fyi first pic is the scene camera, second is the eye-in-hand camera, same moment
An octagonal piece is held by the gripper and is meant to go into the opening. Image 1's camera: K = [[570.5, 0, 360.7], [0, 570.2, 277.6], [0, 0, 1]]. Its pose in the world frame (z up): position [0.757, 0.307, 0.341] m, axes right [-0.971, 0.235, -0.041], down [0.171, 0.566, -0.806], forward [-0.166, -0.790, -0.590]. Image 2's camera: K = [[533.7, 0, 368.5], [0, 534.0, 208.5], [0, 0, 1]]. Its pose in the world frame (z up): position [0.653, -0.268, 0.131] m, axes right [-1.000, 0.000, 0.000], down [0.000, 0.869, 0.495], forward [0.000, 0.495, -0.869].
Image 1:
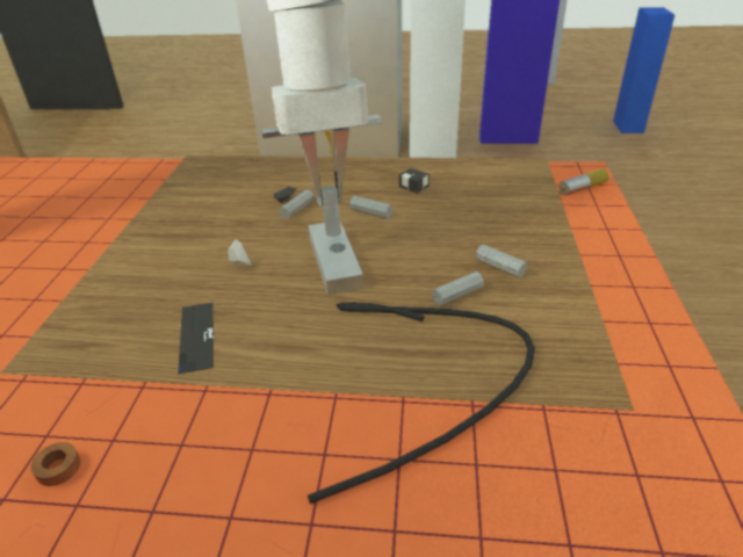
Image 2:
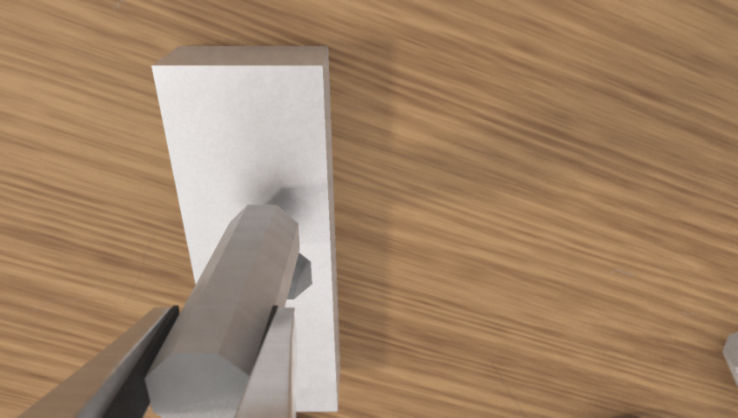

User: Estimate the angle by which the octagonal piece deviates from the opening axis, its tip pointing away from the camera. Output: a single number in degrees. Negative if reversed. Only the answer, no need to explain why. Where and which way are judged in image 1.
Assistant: -4
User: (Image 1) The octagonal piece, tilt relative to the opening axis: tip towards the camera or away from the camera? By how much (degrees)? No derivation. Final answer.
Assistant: towards, 4 degrees
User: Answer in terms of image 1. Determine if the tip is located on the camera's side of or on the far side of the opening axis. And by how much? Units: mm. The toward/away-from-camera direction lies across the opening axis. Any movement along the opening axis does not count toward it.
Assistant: far side, 16 mm
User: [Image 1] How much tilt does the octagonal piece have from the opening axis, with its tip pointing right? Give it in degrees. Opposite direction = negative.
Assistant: 1
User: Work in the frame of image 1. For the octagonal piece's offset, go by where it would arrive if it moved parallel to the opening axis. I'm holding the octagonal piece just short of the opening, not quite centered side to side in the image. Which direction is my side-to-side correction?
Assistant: Rightward.
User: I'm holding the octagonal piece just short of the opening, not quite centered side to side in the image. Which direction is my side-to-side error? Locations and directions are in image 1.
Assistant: Leftward.
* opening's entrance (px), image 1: [337, 247]
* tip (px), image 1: [333, 233]
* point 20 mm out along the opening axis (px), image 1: [336, 231]
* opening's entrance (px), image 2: [277, 272]
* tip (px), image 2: [264, 235]
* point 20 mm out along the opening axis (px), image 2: [264, 325]
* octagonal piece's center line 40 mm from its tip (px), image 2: [219, 352]
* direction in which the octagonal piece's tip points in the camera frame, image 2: [0.01, -0.43, 0.90]
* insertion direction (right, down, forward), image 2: [0.00, -0.49, 0.87]
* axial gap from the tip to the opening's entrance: 8 mm
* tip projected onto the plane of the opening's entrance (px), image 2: [270, 217]
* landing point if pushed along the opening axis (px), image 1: [334, 239]
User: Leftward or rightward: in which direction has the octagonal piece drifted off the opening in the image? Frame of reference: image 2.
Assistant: Leftward
